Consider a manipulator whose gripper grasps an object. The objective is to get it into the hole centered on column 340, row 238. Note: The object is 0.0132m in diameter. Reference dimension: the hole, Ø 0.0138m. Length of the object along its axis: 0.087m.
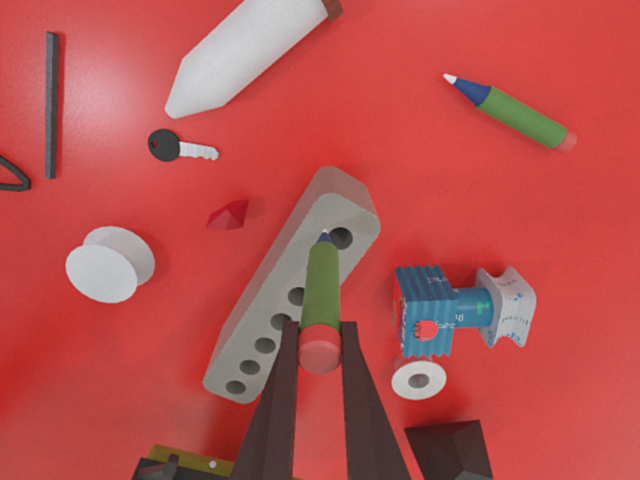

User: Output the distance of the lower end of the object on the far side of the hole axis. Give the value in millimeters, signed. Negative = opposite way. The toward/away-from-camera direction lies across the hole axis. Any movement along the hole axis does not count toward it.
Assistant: -8.0

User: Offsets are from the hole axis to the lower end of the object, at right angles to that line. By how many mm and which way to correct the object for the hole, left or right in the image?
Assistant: 7.5 mm right

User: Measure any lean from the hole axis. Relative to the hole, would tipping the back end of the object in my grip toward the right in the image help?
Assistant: Yes

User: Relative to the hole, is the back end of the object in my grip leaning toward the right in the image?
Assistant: No

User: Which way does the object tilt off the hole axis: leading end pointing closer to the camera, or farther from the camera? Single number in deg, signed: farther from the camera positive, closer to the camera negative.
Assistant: 0

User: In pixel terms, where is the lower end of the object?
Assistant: (324, 230)

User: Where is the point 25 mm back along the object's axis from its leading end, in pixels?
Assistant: (323, 254)

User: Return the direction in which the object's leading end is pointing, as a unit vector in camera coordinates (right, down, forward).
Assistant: [0.03, -0.45, 0.89]

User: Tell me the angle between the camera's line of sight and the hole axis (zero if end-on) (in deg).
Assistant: 27

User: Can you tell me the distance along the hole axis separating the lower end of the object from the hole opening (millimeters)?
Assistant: 4.5

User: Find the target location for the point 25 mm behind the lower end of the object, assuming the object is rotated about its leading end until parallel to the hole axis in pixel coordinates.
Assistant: (325, 254)

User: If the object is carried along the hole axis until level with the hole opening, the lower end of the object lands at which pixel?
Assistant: (324, 226)
